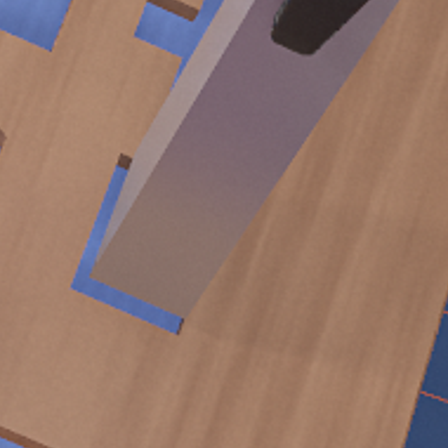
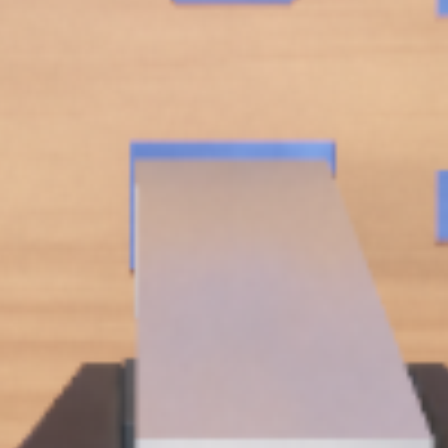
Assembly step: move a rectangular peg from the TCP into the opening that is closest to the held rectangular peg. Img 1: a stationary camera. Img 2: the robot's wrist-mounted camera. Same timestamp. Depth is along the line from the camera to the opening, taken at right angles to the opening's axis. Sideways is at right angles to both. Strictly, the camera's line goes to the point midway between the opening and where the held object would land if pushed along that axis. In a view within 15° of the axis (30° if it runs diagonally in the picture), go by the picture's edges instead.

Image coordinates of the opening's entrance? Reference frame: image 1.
[149, 243]
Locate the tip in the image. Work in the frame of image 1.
[160, 234]
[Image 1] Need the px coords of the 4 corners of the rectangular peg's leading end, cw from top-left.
[135, 151], [229, 193], [185, 319], [88, 277]
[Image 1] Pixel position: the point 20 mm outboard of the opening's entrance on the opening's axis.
[202, 157]
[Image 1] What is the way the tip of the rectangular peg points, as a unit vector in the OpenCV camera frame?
[-0.27, 0.47, 0.84]
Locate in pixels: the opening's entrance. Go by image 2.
[232, 209]
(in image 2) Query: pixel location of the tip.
[230, 220]
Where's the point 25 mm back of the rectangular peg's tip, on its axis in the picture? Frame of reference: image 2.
[242, 287]
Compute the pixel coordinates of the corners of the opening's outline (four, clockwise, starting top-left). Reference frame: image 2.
[129, 141], [336, 141], [333, 276], [129, 276]
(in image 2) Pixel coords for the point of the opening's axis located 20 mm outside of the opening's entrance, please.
[241, 259]
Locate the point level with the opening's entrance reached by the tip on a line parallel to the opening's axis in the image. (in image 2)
[229, 213]
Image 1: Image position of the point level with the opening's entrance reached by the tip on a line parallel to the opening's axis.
[152, 246]
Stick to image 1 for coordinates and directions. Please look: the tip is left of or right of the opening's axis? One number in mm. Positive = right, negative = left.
0.5
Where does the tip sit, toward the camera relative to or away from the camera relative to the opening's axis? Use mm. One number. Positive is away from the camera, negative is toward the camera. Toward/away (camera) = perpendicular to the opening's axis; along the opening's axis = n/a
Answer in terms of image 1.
-0.2
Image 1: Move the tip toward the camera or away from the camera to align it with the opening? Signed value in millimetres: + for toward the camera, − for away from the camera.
-0.2
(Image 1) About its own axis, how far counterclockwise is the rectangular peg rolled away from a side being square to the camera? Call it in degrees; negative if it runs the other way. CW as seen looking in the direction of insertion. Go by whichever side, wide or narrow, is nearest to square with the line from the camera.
10.1
